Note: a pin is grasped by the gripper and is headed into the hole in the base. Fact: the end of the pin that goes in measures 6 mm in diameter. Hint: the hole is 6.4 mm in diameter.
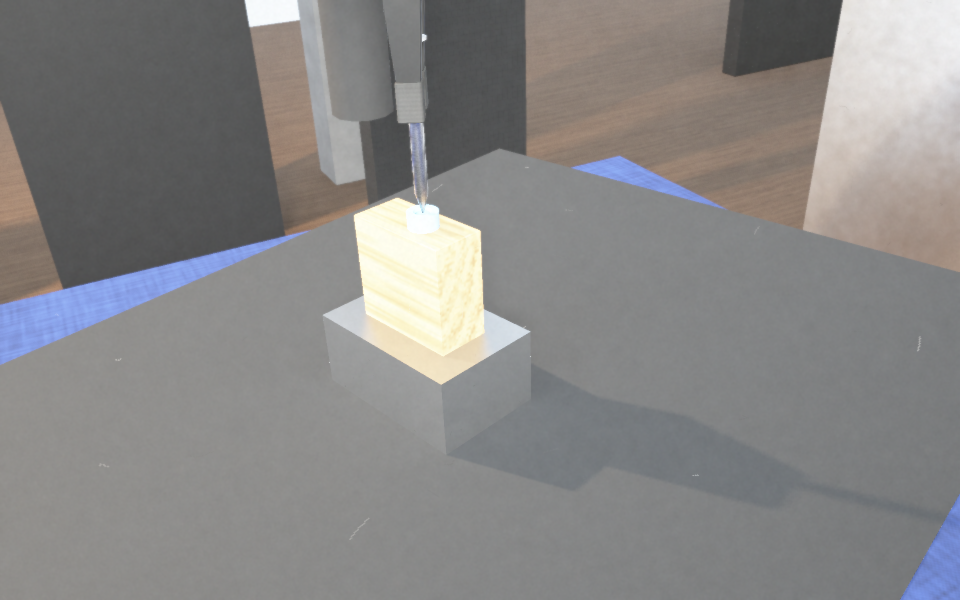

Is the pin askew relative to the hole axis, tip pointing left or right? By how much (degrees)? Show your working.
Tip at (423, 212)
30 mm back along its center line: (417, 144)
If it were straight, that would be at (417, 145)
The difference has a component of 0.1 px left
At about 2.45 px/mm, that's 0.1 / 2.45 = 0.0 mm
Its top leans asin(0.0 / 30) = 0° that way
Answer: 0°
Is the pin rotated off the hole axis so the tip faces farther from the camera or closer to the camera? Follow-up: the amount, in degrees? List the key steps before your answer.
Tip at (423, 212)
30 mm back along its center line: (417, 144)
If it were straight, that would be at (417, 145)
The difference has a component of 0.3 px farther from the camera
At about 0.83 px/mm, that's 0.3 / 0.83 = 0.4 mm
Its top leans asin(0.4 / 30) = 1° that way, so its tip points closer to the camera
Answer: closer, 1°
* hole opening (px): (422, 211)
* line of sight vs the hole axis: 66°
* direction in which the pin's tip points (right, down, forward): [0.04, 0.87, 0.50]
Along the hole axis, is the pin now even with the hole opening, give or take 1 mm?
yes
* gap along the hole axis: 0.2 mm
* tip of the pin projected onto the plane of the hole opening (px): (423, 212)
